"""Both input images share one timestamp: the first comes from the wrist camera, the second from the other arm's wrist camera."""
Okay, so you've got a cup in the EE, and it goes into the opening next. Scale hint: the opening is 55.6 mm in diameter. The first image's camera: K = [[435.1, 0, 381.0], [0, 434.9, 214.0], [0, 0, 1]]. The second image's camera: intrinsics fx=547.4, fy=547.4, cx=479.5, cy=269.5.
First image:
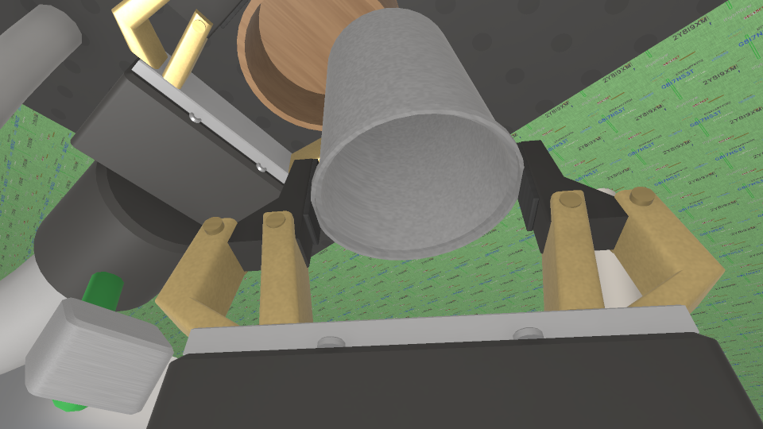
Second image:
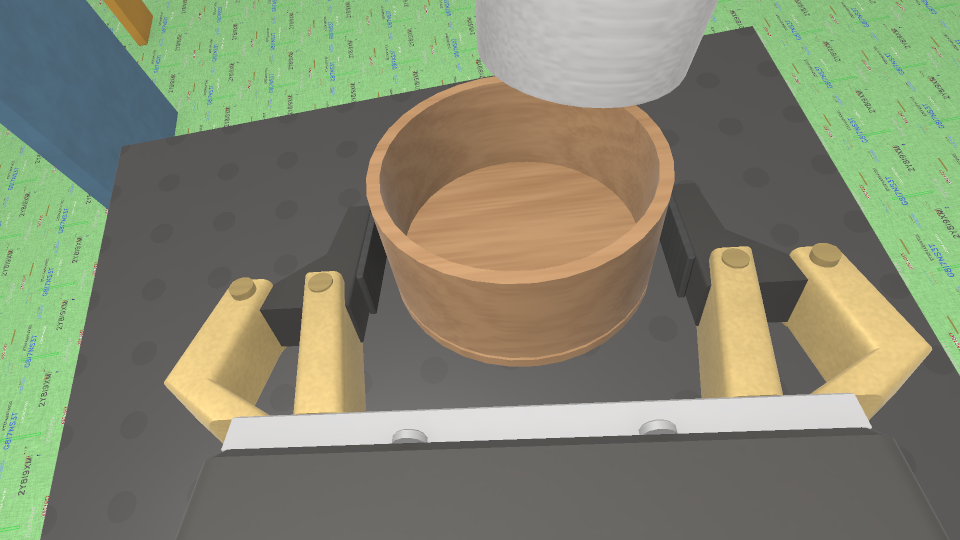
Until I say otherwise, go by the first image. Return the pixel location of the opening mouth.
(321, 62)
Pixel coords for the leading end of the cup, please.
(389, 70)
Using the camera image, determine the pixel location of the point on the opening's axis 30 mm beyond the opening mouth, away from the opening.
(310, 105)
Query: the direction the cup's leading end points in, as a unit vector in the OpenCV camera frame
[-0.11, -0.75, 0.65]
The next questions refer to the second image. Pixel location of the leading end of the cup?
(581, 48)
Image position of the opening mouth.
(516, 161)
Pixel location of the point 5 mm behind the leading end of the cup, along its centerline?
(585, 24)
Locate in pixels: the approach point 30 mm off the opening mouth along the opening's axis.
(509, 15)
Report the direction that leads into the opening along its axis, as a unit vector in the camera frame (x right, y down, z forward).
[0.09, 0.61, 0.79]
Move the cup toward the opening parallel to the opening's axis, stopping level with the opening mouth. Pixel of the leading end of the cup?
(578, 93)
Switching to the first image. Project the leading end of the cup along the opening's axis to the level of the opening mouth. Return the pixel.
(389, 56)
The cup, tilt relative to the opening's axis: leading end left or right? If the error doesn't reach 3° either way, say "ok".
Left
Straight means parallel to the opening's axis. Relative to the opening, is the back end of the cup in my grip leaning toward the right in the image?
Yes
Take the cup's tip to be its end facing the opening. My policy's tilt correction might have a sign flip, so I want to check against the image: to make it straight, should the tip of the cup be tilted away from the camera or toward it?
The tip should be tilted away from the camera.
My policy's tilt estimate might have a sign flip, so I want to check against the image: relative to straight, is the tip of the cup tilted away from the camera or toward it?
The tip is tilted toward the camera.
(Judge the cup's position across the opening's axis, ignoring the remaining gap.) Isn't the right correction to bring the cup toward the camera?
No
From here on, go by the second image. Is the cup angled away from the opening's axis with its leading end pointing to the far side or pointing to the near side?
Near side
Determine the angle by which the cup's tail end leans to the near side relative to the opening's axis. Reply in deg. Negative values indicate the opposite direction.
-3
